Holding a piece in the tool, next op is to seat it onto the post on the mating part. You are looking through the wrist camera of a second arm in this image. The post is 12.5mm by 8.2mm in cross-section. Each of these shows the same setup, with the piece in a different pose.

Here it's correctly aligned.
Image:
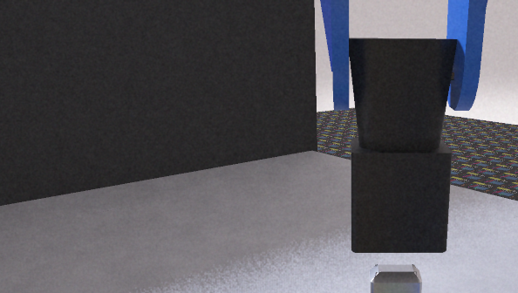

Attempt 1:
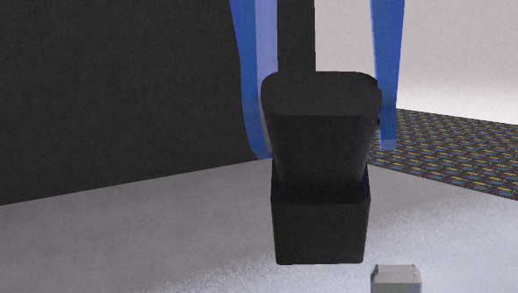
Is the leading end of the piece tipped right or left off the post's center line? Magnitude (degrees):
3° left
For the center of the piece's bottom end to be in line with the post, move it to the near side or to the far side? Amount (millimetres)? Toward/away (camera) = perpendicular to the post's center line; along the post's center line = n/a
9 mm to the near side
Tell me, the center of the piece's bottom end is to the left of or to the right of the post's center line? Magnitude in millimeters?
19 mm left
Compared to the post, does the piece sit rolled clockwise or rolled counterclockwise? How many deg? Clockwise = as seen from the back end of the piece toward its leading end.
4° counterclockwise

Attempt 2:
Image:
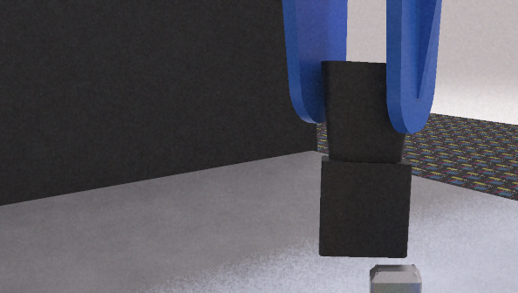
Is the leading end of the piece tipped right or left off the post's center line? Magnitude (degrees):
2° left
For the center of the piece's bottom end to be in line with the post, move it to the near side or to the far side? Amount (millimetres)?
8 mm to the near side
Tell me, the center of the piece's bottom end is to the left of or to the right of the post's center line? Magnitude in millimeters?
9 mm left
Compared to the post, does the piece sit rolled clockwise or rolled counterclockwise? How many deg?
2° counterclockwise

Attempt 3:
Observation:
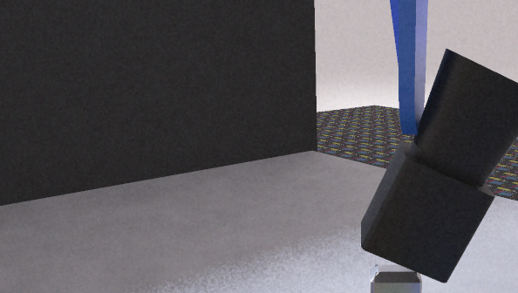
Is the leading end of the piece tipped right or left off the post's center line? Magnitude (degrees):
24° left
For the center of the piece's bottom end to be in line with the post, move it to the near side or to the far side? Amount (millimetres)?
1 mm to the far side
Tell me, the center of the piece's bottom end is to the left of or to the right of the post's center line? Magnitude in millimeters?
1 mm right
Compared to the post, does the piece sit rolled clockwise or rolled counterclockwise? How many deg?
1° clockwise

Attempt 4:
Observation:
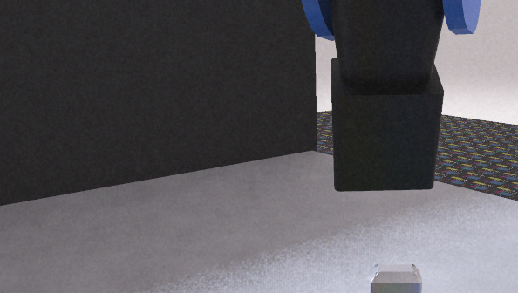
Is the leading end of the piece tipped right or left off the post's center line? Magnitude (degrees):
1° left
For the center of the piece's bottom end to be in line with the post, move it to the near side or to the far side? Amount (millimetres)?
1 mm to the far side
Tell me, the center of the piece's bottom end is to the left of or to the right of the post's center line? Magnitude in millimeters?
4 mm left
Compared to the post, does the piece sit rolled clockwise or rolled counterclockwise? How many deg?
2° counterclockwise

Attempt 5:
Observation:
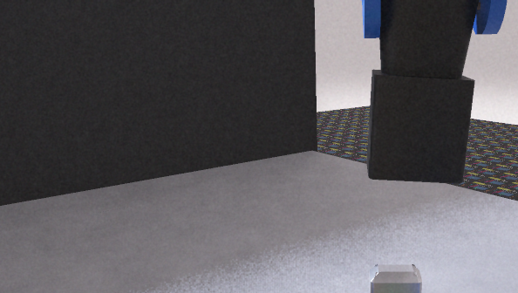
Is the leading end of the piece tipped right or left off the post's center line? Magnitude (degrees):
3° left
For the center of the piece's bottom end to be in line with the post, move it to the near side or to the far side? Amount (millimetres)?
5 mm to the near side
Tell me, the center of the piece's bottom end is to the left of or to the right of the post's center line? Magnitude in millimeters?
3 mm right
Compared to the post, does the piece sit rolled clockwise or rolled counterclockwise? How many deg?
0°

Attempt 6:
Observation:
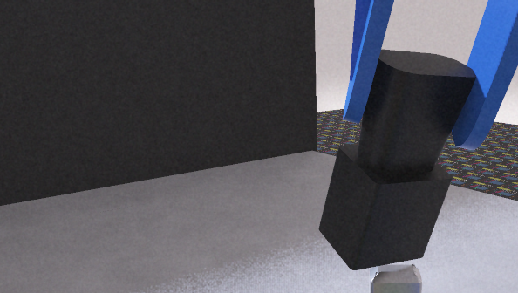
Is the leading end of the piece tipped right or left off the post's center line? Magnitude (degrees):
14° left
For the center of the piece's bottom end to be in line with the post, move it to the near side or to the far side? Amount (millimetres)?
3 mm to the near side
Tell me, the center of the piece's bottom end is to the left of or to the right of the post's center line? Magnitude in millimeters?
6 mm left
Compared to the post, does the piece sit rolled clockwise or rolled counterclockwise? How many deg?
32° counterclockwise
